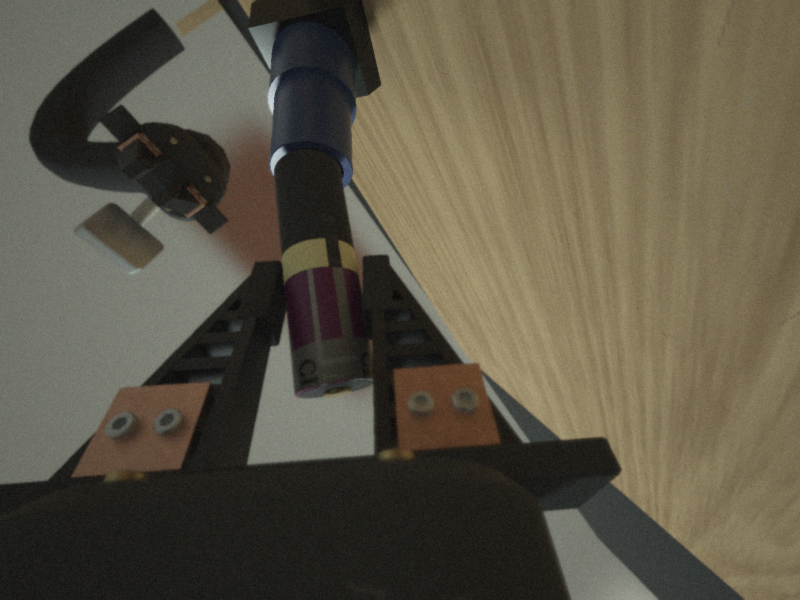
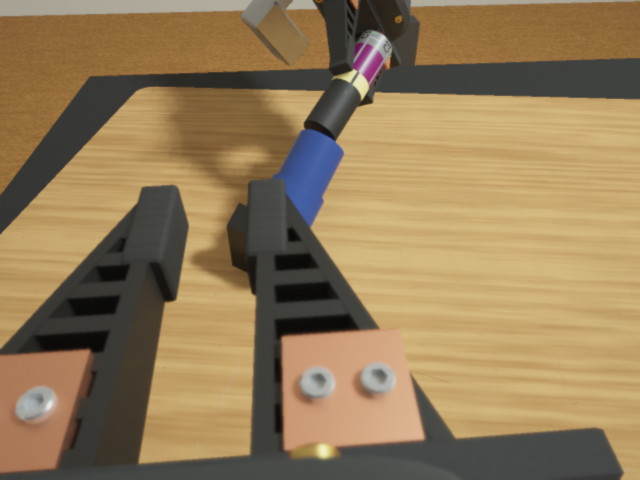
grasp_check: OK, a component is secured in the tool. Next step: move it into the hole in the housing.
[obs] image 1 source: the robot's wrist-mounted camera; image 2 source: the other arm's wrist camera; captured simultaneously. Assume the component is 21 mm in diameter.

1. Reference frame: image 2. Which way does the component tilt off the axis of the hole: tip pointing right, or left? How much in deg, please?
left, 5°

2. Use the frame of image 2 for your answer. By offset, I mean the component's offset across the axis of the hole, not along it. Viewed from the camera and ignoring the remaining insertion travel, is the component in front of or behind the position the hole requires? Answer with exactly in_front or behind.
behind

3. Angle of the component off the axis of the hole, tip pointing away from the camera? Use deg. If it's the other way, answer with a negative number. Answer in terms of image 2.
-6

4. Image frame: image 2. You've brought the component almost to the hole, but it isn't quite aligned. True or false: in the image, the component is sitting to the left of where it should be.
True

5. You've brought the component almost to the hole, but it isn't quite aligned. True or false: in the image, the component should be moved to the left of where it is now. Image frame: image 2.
False

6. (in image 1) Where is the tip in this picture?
x=307, y=173

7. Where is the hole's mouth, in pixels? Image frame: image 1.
x=312, y=171

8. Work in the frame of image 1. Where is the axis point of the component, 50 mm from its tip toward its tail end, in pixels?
x=327, y=316

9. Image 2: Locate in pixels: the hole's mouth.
x=322, y=143

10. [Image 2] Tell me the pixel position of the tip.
x=318, y=133

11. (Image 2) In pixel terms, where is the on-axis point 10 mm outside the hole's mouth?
x=330, y=128

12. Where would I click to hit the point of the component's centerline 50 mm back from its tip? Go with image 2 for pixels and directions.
x=360, y=68

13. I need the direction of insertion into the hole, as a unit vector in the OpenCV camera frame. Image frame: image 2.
[-0.45, 0.88, -0.16]

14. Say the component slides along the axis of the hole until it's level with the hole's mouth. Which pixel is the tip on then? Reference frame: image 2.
x=314, y=141

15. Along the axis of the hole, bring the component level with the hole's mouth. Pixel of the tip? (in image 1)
x=308, y=159

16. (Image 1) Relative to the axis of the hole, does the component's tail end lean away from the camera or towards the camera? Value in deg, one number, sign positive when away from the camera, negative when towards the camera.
-2

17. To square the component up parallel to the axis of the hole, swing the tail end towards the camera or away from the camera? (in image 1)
away
